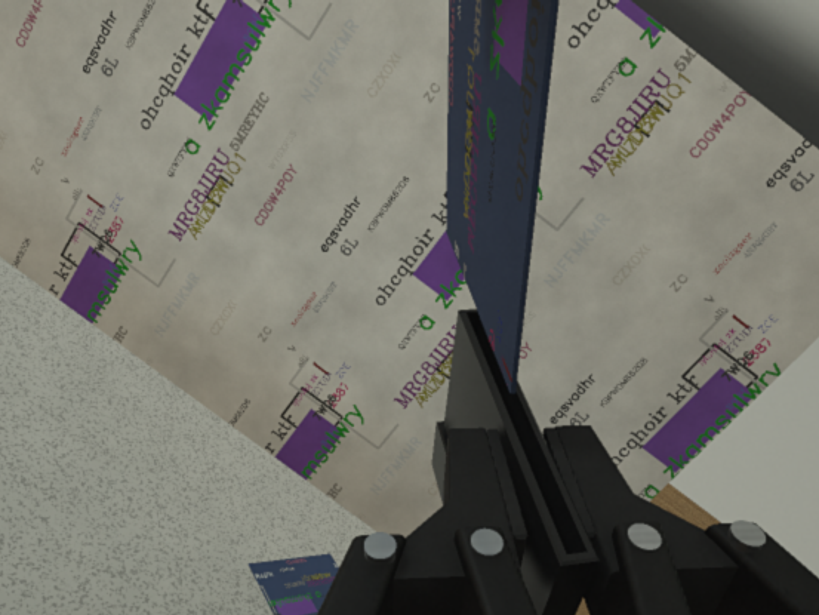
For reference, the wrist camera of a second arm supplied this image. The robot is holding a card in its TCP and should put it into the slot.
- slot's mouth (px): (515, 409)
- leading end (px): (475, 300)
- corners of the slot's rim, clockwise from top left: (466, 312), (480, 311), (587, 551), (566, 554)
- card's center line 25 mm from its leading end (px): (480, 182)
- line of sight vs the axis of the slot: 45°
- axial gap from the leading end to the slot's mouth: 5.6 mm
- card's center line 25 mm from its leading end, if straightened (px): (492, 183)
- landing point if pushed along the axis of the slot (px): (472, 322)
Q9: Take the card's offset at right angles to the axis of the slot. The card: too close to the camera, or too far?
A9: Too far
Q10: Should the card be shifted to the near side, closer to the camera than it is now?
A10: Yes
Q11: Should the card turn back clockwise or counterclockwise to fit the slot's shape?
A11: counterclockwise
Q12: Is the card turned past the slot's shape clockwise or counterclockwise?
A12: clockwise
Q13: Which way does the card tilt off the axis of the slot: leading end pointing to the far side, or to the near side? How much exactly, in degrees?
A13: 0°
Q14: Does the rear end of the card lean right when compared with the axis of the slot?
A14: no
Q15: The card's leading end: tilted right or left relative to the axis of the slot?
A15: right
